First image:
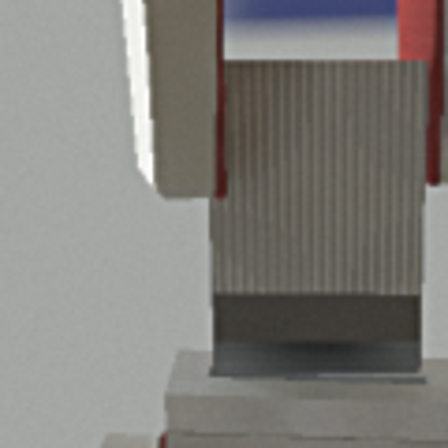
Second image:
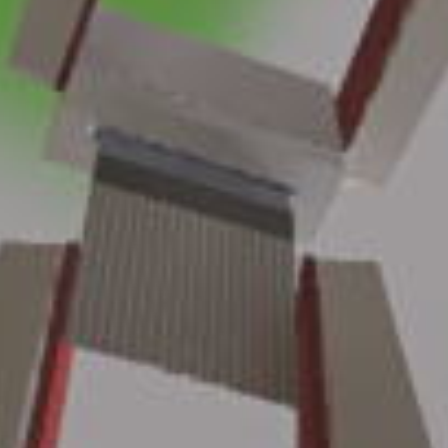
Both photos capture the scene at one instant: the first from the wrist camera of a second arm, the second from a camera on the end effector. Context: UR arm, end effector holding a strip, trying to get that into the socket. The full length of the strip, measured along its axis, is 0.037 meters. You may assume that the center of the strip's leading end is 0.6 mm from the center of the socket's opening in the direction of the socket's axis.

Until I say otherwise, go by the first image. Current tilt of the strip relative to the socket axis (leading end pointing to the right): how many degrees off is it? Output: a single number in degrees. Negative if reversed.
2
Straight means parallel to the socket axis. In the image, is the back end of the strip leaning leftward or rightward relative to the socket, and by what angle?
Leftward, 2°
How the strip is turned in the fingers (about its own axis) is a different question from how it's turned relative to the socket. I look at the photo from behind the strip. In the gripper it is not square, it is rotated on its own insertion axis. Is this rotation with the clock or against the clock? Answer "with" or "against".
with
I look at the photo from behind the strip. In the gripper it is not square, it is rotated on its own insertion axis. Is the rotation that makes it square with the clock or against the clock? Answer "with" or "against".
against
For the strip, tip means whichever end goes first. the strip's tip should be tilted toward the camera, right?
no
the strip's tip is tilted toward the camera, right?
yes
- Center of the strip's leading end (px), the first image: (317, 372)
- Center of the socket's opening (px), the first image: (319, 375)
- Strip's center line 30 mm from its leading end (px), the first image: (316, 126)
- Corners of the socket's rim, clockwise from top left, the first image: (212, 368), (427, 375), (428, 383), (210, 376)
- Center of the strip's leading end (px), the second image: (196, 166)
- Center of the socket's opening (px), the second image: (194, 164)
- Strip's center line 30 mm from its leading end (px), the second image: (187, 326)
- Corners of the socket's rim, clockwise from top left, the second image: (95, 123), (296, 190), (290, 203), (90, 137)
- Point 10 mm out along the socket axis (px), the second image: (191, 202)
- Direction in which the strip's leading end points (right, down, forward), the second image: [0.00, -0.46, 0.89]
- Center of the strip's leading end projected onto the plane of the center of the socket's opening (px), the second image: (196, 164)
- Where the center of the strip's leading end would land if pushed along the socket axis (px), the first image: (317, 376)
